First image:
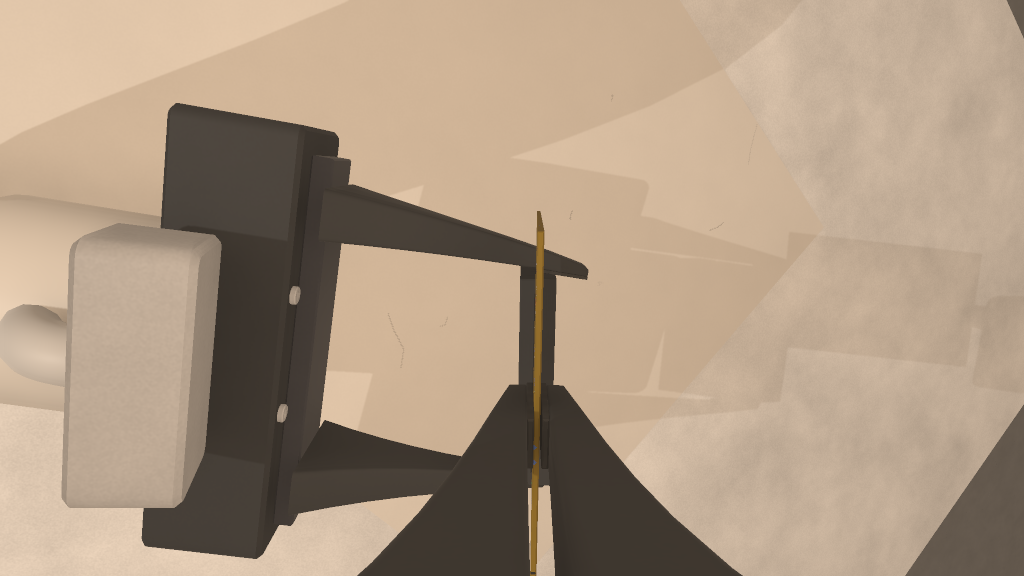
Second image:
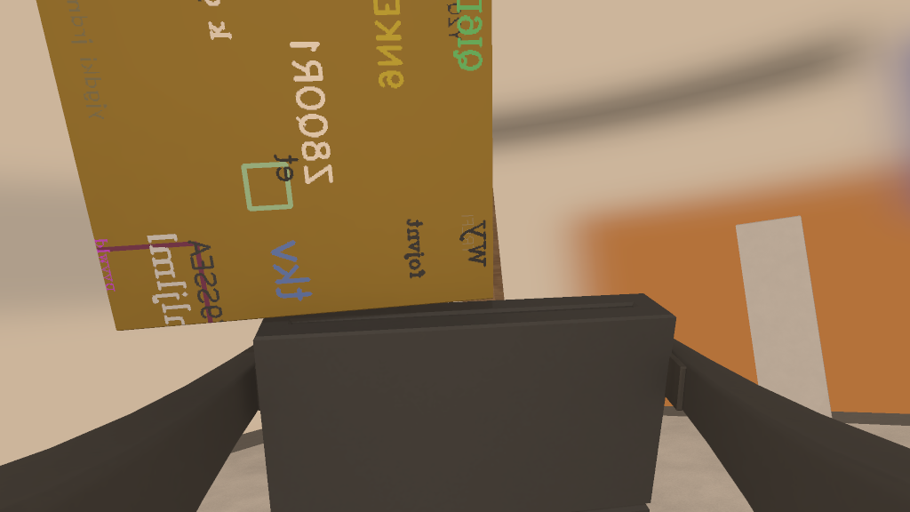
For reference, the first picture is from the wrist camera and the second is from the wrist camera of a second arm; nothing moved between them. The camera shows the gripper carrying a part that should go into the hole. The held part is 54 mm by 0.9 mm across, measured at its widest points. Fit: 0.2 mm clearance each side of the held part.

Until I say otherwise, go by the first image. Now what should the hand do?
Tilt the part's back end 2° away from the camera, pivoting on its tip. Move the part 1.6 mm left and 23.7 mm away from the camera. Then guide it straight in.
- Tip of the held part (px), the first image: [536, 307]
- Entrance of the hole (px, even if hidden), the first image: [535, 386]
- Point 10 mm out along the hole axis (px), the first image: [536, 399]
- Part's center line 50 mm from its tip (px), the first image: [536, 355]
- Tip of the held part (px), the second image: [314, 313]
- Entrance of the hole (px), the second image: [471, 312]
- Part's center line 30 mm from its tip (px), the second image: [289, 102]
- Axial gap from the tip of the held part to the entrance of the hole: 1.3 mm
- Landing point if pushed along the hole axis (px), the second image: [314, 321]
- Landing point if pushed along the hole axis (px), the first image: [536, 306]
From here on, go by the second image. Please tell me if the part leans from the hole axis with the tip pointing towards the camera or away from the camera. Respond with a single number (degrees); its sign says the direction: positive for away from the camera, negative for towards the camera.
1
